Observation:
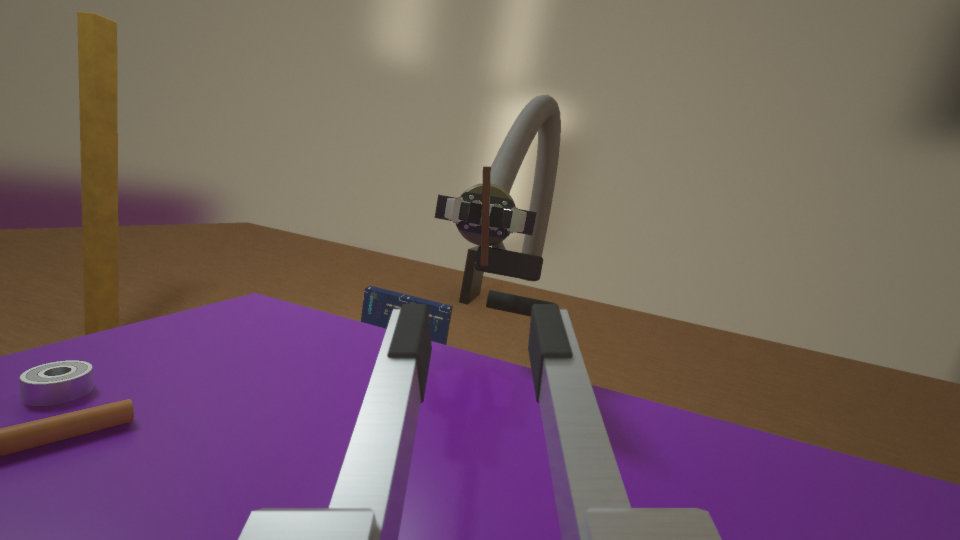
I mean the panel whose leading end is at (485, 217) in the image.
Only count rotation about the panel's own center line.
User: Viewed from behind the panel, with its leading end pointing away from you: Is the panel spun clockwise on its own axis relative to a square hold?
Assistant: Yes
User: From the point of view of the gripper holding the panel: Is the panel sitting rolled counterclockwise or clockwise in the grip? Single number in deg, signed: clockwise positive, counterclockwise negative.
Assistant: 9
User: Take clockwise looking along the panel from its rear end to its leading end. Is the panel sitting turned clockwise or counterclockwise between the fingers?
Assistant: Clockwise
